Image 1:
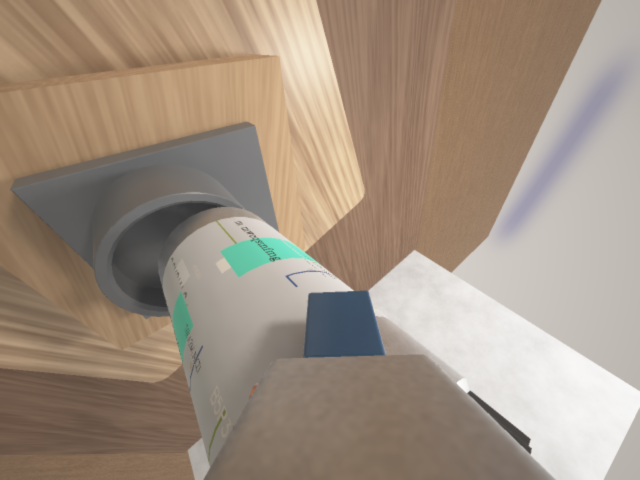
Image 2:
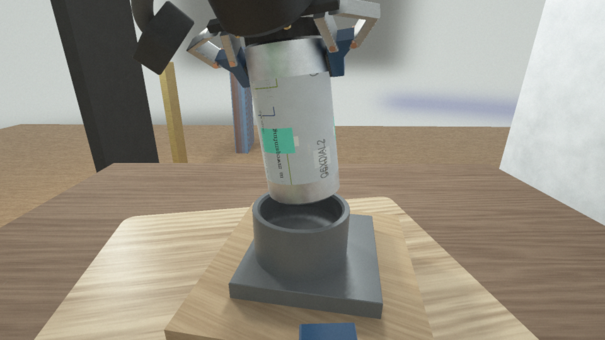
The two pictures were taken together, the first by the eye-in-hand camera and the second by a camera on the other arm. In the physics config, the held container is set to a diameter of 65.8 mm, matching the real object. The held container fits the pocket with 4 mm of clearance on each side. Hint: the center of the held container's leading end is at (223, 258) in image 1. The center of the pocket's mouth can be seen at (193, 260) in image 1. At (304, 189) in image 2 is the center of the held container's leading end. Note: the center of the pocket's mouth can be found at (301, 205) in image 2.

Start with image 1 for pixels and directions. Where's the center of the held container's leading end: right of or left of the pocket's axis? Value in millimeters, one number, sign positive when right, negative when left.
14.8

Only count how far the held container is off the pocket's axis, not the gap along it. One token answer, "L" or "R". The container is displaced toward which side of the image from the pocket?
R

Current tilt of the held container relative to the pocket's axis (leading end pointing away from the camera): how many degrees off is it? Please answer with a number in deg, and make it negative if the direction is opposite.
8

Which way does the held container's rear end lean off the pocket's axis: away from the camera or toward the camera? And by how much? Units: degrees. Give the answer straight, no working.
Toward, 8°
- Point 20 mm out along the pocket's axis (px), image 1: (203, 281)
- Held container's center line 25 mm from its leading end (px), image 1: (237, 279)
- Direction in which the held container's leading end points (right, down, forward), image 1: [-0.60, -0.40, 0.69]
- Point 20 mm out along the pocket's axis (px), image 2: (301, 185)
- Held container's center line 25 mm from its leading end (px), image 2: (301, 164)
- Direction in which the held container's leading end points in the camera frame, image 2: [0.12, 0.94, 0.33]
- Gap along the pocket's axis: 8.9 mm
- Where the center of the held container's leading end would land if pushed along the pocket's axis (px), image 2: (304, 198)
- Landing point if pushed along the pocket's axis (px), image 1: (218, 250)

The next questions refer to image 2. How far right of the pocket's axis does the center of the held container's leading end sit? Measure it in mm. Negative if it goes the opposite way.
3.0

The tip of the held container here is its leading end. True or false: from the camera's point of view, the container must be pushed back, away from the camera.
False

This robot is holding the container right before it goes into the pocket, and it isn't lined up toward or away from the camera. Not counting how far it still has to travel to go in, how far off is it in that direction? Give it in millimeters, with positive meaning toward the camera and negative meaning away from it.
-14.5 mm
